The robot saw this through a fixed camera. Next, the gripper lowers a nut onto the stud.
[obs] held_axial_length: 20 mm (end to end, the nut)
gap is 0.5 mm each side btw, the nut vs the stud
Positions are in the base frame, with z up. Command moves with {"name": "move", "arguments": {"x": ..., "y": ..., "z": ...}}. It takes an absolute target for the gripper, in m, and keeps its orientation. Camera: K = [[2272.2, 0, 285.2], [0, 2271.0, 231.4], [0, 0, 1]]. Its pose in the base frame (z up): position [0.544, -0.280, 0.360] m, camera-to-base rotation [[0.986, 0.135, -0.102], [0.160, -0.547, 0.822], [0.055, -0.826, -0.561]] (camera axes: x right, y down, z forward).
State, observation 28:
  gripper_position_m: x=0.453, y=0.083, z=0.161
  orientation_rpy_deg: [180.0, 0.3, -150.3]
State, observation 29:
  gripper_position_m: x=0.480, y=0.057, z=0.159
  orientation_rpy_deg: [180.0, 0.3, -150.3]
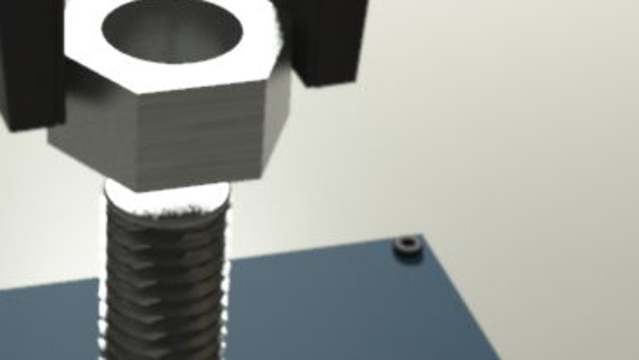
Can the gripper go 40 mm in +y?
{"name": "move", "arguments": {"x": 0.480, "y": 0.097, "z": 0.159}}

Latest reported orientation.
[180.0, 0.3, -150.3]

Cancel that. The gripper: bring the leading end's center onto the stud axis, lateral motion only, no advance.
{"name": "move", "arguments": {"x": 0.480, "y": 0.057, "z": 0.159}}
